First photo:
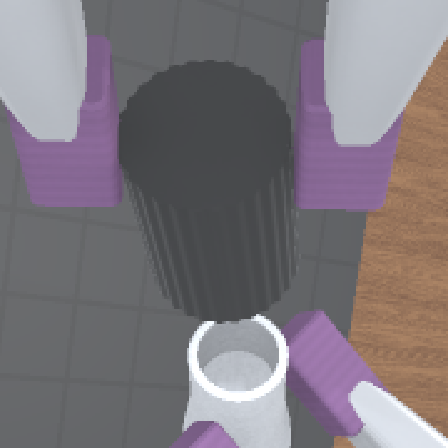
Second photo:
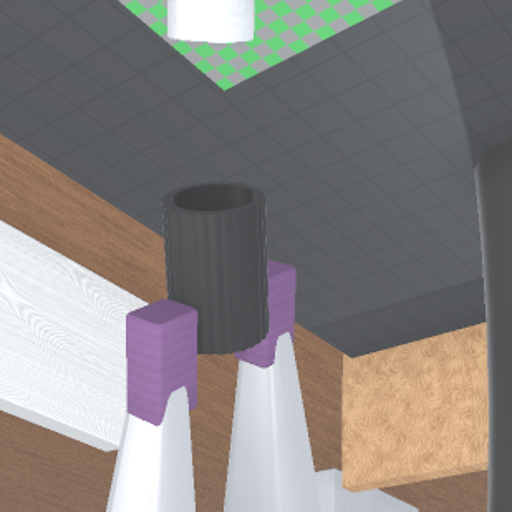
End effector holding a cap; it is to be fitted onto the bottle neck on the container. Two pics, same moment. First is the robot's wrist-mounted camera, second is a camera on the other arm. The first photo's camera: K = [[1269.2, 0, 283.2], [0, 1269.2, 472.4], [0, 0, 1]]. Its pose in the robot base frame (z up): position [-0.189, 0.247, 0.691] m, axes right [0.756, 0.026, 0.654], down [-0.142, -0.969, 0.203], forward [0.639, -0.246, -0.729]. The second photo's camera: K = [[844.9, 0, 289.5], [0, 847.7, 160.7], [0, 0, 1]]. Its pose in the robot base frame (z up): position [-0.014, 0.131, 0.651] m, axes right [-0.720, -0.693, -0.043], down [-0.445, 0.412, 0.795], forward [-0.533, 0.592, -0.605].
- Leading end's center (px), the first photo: (224, 256)
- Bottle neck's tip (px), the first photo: (238, 354)
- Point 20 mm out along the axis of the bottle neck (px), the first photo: (239, 291)
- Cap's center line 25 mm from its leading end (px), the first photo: (204, 142)
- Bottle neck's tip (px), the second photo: (210, 38)
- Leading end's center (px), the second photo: (213, 197)
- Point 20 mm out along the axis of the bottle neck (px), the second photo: (209, 152)
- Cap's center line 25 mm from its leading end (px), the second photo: (219, 322)
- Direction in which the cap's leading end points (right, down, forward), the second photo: [-0.02, -0.96, -0.28]
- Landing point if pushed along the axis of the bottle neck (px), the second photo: (215, 38)
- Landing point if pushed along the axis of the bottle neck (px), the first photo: (225, 350)

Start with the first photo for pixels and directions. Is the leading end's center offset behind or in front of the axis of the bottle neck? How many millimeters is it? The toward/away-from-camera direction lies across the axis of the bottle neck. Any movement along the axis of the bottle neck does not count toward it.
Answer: Behind, 1 mm

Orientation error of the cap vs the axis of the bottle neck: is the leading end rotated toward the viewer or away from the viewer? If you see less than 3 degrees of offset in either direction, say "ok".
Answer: ok

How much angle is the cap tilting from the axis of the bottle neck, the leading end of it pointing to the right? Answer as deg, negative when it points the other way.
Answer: 5

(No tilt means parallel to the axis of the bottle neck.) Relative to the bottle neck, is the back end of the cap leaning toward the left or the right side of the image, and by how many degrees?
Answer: Toward the left side, 5 degrees

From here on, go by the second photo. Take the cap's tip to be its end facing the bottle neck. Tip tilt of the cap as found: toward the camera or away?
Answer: As found, the tip is tilted 3° toward the camera.

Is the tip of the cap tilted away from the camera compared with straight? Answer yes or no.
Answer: no
